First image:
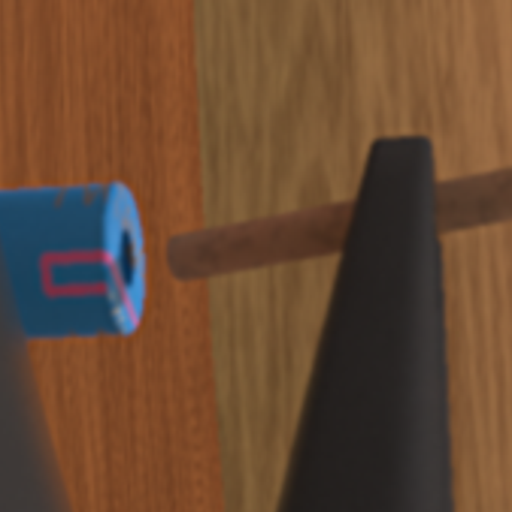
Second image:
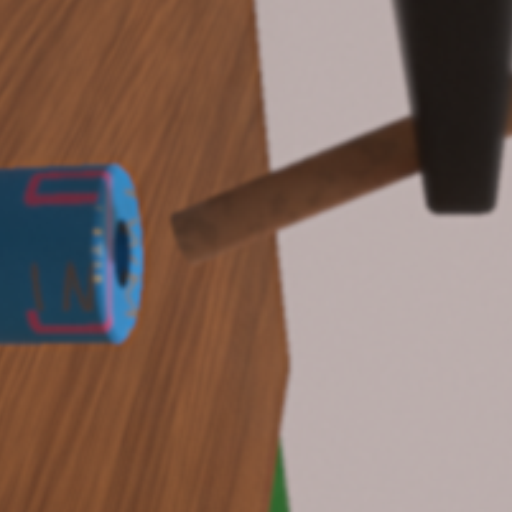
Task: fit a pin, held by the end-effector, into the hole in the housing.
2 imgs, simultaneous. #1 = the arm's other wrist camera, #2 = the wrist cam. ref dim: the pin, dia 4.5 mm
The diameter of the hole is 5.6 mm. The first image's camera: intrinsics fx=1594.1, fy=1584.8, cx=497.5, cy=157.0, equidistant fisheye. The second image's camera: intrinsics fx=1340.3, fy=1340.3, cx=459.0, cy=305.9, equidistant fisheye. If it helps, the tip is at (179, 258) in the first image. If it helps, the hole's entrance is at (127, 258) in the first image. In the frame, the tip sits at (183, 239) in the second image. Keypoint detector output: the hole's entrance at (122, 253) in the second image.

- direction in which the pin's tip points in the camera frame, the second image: [-0.93, 0.36, 0.11]
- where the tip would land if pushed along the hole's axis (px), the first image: (124, 261)
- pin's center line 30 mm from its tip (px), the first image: (476, 200)
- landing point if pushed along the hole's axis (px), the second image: (119, 241)
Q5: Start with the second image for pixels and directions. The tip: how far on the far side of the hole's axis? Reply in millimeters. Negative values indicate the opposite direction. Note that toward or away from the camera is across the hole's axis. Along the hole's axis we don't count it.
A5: -0.9
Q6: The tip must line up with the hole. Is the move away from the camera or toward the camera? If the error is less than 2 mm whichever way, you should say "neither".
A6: neither
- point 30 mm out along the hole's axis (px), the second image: (497, 246)
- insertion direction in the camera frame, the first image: [-1.00, 0.06, 0.00]
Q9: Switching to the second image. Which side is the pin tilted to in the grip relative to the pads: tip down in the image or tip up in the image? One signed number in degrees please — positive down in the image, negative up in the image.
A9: 16
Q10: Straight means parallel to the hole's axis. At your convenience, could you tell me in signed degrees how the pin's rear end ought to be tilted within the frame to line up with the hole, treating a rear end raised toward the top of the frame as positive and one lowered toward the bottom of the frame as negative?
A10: -21°
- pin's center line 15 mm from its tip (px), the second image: (357, 167)
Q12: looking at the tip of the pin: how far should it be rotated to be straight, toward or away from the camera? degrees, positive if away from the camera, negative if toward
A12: -5°
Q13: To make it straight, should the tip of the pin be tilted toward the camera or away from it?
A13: The tip should be tilted 5° toward the camera.
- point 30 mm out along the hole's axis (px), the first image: (445, 239)
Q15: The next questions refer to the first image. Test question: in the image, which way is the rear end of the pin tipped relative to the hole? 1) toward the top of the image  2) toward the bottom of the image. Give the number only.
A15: 1
